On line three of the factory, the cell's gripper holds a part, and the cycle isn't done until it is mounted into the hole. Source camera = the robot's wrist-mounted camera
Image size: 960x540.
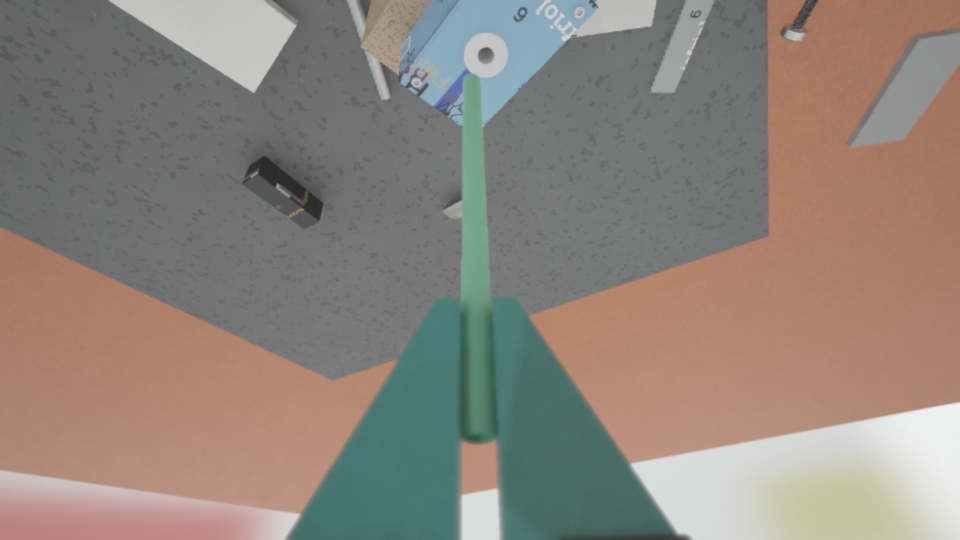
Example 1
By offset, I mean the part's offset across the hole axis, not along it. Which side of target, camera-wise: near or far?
Near.
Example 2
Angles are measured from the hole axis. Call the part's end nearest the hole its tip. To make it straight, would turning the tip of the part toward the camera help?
Yes
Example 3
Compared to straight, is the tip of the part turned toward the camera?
No
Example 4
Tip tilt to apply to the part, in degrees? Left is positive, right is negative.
+2°
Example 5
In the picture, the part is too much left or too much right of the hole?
Too much left
